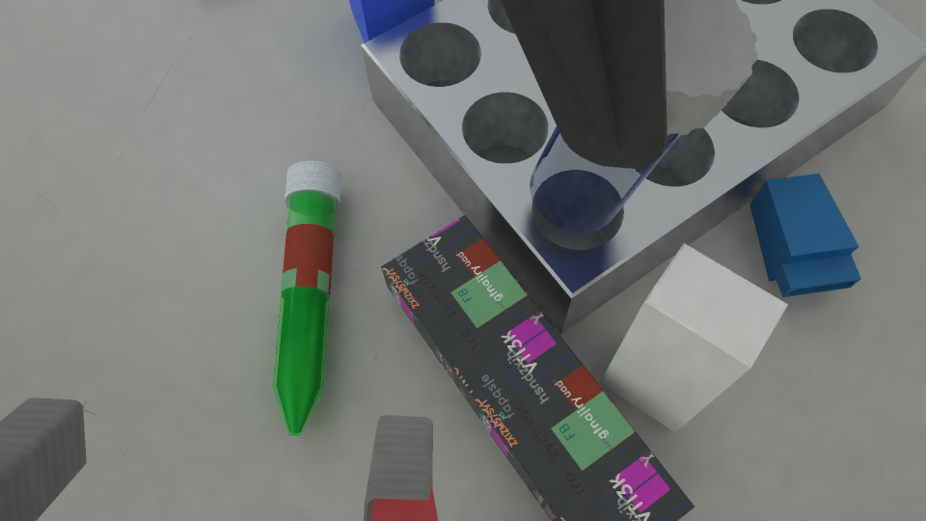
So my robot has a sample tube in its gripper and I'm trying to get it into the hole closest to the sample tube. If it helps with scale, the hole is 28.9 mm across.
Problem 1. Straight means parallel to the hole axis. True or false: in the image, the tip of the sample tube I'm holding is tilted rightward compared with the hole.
False

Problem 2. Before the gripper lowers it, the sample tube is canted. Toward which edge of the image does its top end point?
Right

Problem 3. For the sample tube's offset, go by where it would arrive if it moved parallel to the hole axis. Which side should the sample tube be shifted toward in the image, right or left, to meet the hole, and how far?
Right, 2.3 mm

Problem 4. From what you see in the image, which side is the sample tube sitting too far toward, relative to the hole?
The left

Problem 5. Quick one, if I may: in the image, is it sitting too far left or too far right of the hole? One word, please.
left
